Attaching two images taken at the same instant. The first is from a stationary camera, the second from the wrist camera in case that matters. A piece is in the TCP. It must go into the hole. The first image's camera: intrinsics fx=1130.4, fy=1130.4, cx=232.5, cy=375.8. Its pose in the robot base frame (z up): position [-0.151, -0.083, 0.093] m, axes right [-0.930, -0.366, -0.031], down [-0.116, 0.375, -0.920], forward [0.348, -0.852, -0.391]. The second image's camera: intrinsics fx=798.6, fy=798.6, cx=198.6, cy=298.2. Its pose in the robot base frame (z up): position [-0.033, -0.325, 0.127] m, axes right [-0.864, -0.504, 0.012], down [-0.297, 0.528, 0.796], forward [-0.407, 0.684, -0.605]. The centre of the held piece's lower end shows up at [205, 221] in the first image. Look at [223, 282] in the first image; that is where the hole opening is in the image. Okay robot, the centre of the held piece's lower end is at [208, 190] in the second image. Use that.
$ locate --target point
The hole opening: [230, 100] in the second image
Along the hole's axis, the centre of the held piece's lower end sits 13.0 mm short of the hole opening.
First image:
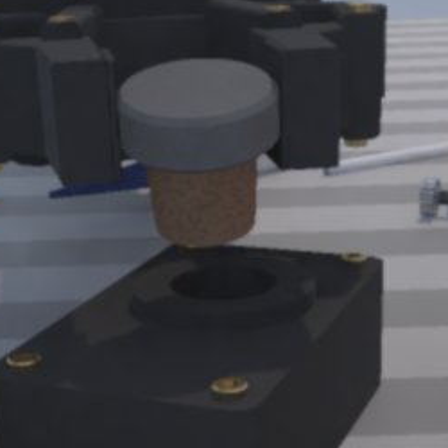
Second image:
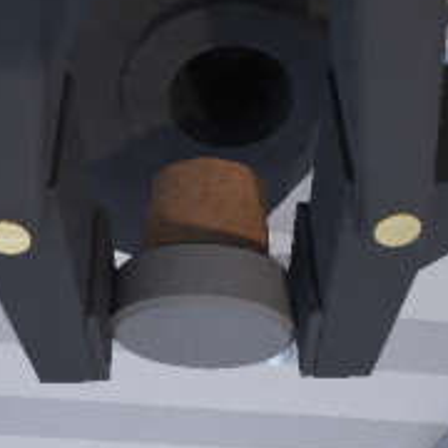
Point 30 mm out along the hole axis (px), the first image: [217, 112]
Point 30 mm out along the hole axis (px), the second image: [239, 250]
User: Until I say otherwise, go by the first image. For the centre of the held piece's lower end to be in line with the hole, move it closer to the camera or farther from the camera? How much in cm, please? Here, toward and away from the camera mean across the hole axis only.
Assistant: 0.7 cm farther
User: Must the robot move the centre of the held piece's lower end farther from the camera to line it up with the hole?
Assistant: Yes
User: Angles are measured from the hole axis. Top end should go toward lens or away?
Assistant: away
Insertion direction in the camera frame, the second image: [-0.01, -0.80, 0.61]
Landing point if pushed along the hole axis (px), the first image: [208, 294]
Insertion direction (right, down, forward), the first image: [0.03, 0.92, 0.39]
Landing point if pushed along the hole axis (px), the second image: [207, 131]
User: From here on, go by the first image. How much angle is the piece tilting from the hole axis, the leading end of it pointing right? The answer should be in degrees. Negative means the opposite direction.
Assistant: 1.4
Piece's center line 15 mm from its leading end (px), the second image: [204, 281]
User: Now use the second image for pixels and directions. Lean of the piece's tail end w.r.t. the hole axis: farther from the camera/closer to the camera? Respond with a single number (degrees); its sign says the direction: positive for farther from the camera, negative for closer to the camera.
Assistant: 13.0
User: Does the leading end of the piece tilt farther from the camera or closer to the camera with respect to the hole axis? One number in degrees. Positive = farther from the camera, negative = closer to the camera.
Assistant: -13.0
